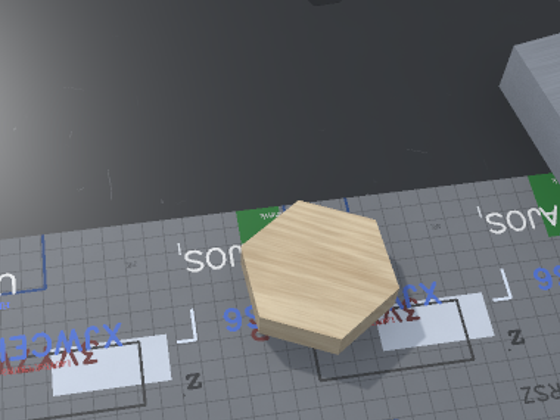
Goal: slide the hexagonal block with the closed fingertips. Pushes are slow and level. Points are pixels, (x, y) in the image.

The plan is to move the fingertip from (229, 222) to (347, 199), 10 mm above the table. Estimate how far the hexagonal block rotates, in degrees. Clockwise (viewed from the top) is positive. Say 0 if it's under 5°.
20

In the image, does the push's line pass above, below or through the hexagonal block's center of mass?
Above it

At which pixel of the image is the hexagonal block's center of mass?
(317, 275)

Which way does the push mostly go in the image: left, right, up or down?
right
